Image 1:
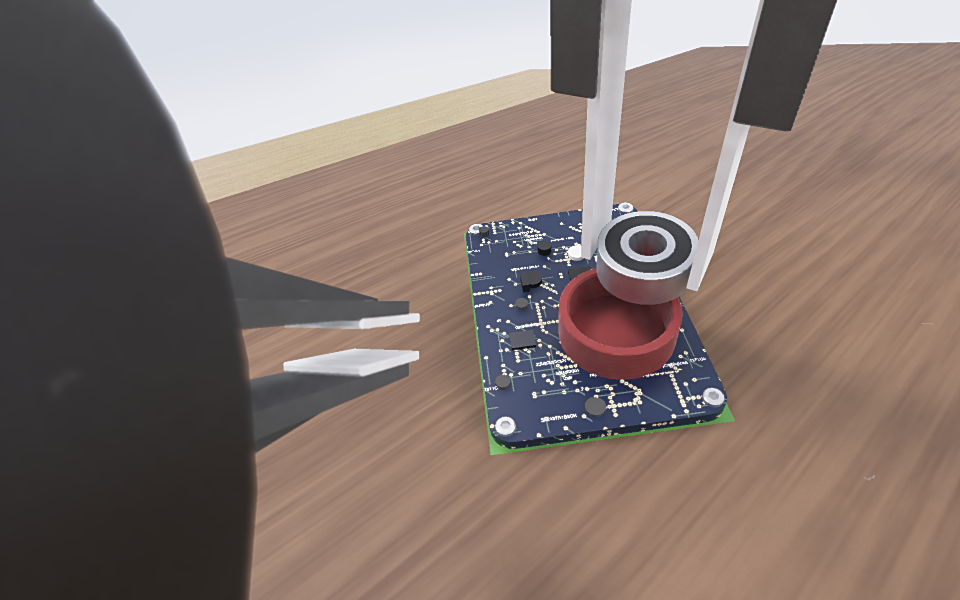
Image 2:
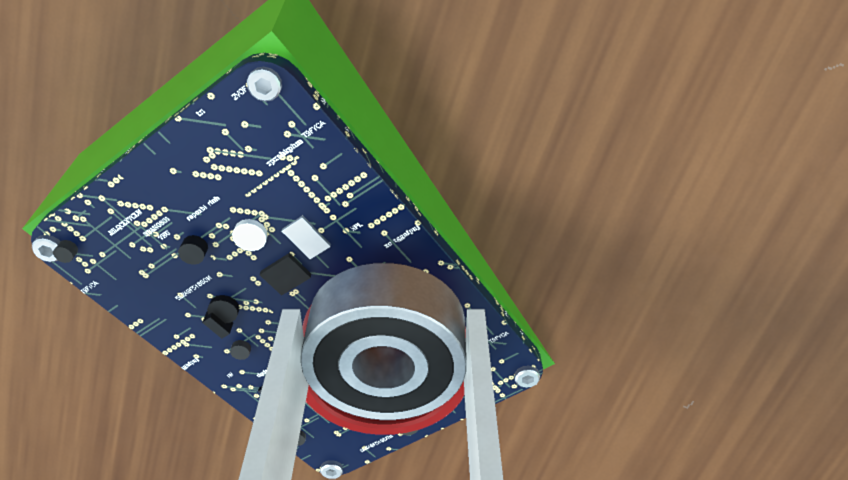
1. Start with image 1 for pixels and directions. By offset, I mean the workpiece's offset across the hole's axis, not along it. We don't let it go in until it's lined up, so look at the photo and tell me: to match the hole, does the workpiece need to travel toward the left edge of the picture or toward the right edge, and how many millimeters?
Toward the left edge, 7 mm
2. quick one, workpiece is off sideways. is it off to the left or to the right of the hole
to the right
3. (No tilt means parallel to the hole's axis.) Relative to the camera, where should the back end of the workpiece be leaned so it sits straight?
Away from the camera
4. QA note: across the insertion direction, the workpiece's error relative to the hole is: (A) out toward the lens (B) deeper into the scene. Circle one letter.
B
